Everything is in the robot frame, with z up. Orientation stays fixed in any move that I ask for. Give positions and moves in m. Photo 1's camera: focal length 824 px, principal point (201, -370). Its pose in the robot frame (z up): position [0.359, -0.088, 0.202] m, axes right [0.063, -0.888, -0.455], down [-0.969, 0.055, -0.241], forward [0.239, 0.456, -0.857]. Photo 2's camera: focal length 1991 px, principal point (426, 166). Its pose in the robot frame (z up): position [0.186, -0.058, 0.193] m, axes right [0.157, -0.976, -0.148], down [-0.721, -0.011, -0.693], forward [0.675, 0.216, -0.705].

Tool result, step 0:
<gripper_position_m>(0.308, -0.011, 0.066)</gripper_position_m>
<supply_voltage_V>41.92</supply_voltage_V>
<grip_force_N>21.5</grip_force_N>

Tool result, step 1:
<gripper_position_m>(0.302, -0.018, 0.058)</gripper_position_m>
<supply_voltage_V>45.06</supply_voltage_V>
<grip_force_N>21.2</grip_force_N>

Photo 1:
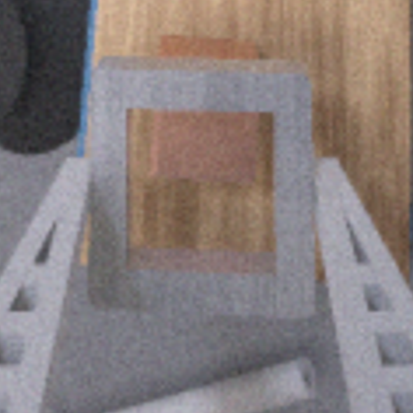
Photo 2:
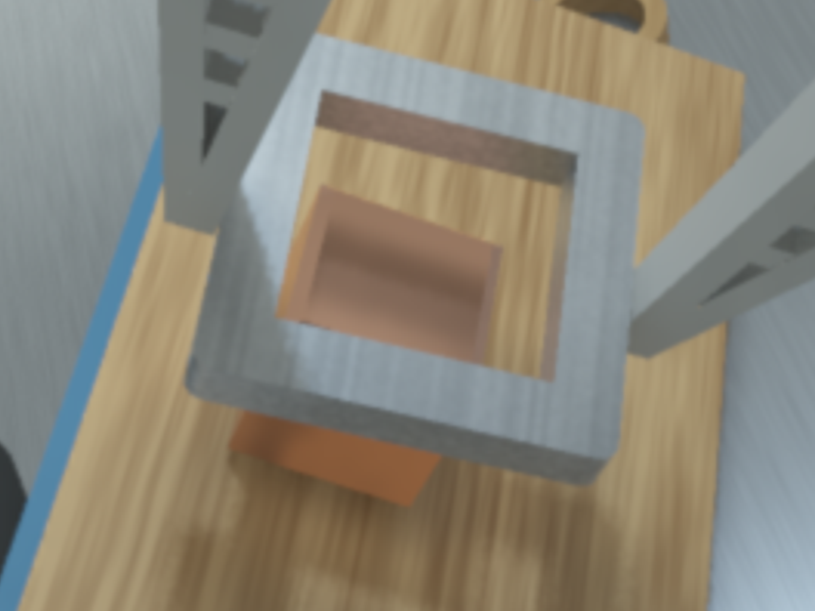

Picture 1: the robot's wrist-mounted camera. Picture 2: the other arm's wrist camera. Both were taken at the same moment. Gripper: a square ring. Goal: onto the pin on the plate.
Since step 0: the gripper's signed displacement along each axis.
(-0.006, -0.007, -0.008)
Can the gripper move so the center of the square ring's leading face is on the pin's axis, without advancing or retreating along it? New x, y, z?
(0.307, -0.018, 0.058)
